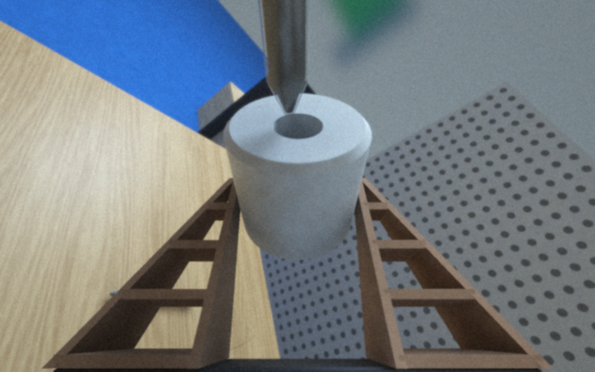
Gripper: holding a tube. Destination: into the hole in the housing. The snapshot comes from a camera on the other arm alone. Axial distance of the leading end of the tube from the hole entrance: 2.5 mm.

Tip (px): (289, 113)
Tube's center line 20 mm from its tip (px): (284, 20)
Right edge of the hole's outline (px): (323, 125)
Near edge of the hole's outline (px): (298, 139)
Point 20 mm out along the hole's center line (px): (298, 36)
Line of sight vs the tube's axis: 61 degrees
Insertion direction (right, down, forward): [0.00, 0.73, 0.69]
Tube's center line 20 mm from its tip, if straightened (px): (286, 20)
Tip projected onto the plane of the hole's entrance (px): (289, 122)
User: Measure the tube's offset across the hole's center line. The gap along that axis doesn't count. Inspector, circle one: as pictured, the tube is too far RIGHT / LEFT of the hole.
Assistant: Left
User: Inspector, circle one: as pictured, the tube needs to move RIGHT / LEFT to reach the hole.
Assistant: Right
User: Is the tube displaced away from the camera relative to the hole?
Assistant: Yes
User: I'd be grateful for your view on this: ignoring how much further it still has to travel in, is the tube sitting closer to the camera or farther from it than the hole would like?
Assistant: farther
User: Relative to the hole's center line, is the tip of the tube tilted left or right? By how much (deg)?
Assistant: Right, 1 degree
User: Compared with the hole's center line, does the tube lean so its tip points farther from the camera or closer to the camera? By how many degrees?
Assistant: Farther, 2 degrees
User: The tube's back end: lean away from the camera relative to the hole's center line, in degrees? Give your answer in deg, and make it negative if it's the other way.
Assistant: -2
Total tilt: 2 degrees
